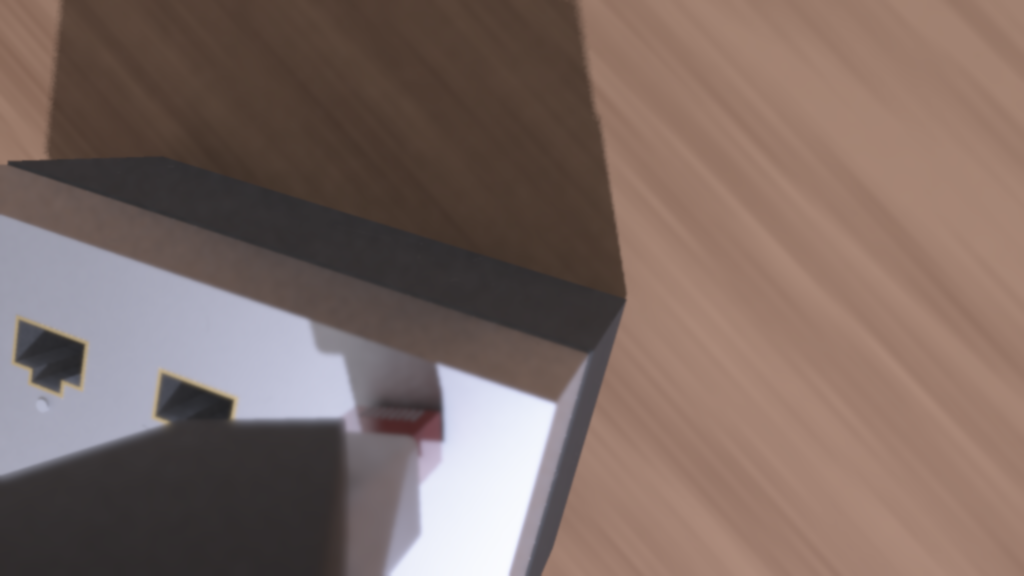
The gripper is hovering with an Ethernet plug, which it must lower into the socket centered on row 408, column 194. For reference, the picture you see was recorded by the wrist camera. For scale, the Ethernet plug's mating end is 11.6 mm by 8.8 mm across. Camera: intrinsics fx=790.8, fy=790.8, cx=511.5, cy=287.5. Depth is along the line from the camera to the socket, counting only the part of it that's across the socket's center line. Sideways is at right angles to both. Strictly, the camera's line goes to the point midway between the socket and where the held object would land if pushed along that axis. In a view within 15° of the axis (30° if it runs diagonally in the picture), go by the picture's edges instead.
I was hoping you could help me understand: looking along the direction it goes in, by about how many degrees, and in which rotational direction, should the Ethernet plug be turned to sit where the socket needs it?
15.7° clockwise
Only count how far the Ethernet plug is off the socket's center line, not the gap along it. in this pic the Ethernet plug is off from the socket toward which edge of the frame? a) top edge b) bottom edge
b
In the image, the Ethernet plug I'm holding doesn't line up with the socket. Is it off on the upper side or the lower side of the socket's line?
lower
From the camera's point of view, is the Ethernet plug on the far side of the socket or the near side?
The near side
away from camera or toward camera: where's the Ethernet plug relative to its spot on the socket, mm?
toward camera, 26.5 mm
